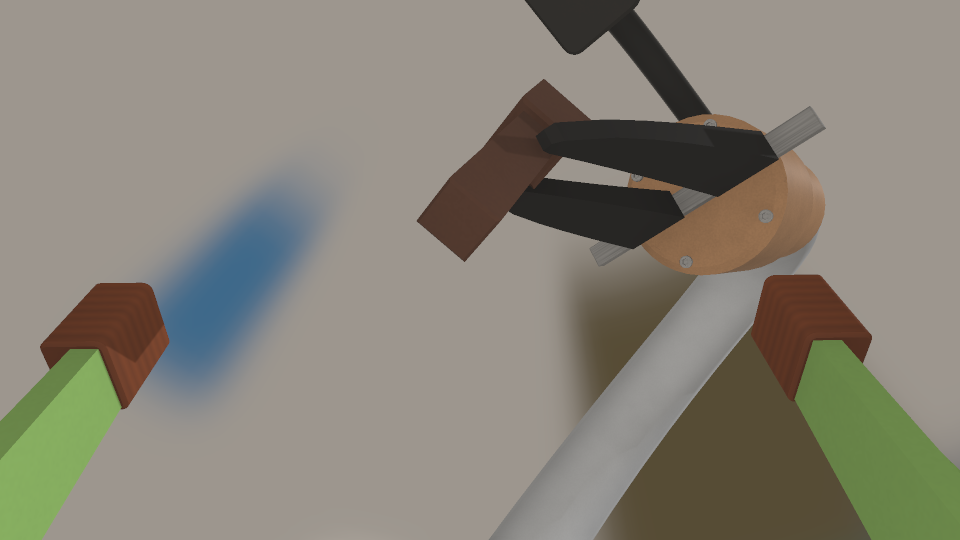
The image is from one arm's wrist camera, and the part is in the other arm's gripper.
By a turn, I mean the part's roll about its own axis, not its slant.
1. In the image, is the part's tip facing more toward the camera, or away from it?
toward
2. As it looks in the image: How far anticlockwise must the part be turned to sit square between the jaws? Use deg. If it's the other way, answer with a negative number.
-11
